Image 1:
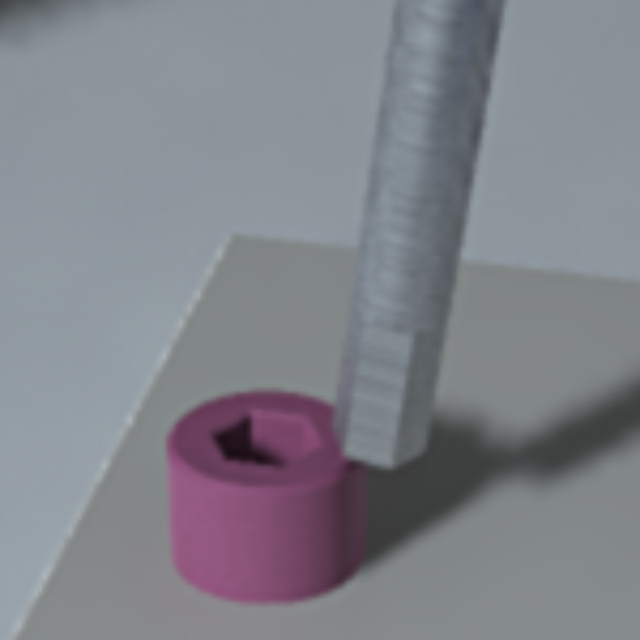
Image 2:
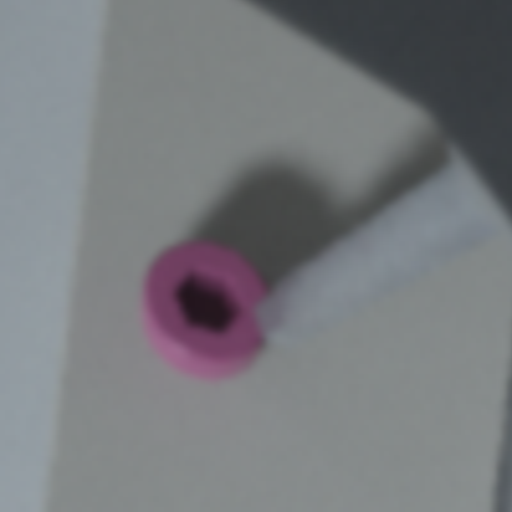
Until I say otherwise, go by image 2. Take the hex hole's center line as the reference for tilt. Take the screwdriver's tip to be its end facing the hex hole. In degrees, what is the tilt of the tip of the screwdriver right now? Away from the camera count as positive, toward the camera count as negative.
+2.6°
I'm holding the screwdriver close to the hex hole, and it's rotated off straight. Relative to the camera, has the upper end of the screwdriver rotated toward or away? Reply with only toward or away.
toward
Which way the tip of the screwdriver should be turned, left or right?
It should be turned to the right.
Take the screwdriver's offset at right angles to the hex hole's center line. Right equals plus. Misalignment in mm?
7 mm
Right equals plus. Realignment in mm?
-7 mm
